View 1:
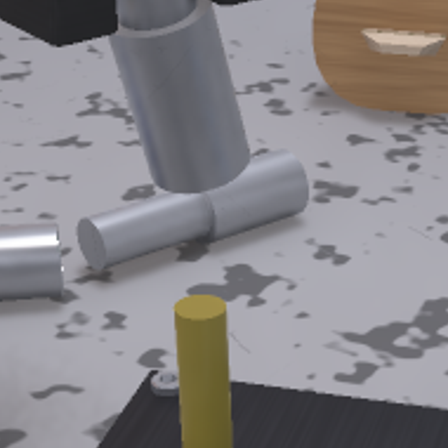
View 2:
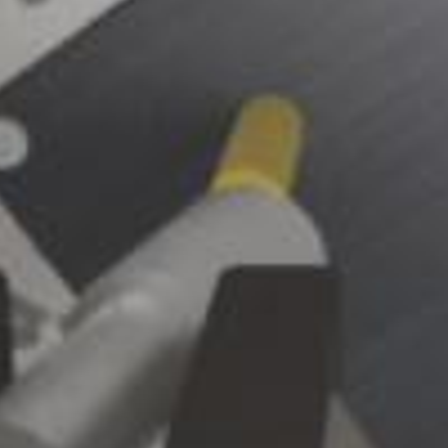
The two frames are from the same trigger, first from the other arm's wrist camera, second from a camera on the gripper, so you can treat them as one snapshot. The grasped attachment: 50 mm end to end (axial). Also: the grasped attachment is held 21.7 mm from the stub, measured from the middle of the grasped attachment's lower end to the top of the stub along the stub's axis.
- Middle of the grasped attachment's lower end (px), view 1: x=201, y=165
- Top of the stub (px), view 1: x=200, y=306
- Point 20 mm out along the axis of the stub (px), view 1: x=193, y=183
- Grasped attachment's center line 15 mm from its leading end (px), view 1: x=175, y=74
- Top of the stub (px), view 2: x=246, y=205
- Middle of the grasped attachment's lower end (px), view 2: x=250, y=260
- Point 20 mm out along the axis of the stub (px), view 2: x=227, y=266
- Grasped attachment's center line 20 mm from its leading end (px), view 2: x=170, y=337
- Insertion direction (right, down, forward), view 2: [0.00, -0.26, 0.97]
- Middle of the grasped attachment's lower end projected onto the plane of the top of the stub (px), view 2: x=268, y=195
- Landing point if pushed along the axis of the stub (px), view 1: x=207, y=299
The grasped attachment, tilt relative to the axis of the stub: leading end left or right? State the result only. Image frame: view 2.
Right
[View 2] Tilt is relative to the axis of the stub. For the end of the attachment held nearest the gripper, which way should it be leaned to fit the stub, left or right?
right
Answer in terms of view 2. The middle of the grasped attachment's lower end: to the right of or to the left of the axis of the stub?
Right
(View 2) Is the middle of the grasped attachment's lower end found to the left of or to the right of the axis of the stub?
Right
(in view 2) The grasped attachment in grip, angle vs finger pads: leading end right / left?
Right
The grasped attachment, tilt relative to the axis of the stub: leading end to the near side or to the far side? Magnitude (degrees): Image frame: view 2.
5° to the near side
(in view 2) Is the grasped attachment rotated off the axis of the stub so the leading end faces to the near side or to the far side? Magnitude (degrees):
5° to the near side
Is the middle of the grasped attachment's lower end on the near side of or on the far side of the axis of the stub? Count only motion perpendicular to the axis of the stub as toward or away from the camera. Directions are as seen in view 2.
Near side
